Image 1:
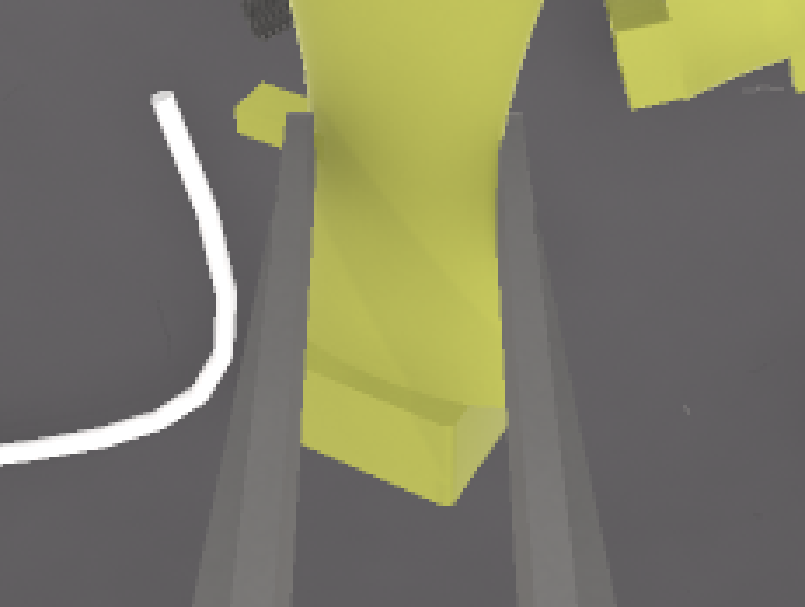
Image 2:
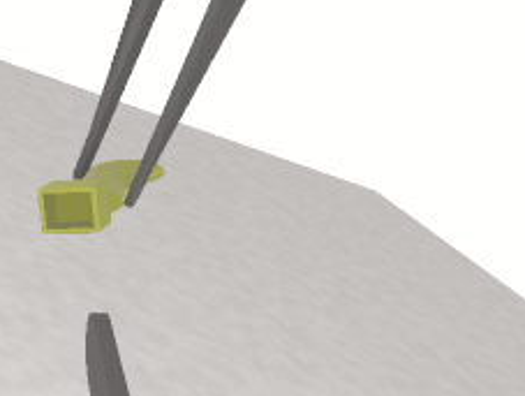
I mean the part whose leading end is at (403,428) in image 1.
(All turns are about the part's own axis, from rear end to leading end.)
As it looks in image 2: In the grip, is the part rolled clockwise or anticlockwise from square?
Anticlockwise
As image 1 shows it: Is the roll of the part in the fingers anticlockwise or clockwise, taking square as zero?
Clockwise
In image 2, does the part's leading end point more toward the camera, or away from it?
Toward
